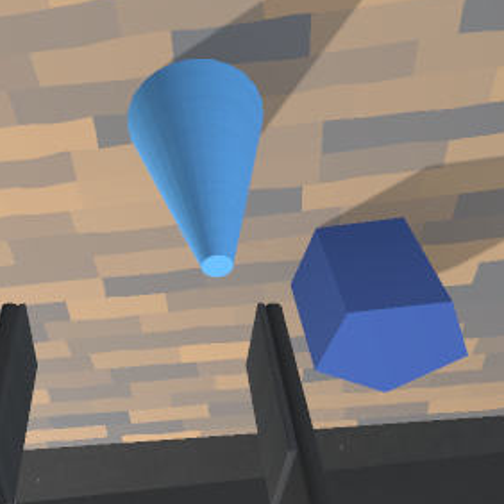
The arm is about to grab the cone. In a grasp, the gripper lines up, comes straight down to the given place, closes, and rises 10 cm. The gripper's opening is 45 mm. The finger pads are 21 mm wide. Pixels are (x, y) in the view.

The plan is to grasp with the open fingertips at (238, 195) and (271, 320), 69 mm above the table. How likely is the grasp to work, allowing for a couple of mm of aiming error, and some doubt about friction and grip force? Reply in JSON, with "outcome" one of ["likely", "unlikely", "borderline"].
{"outcome": "borderline"}
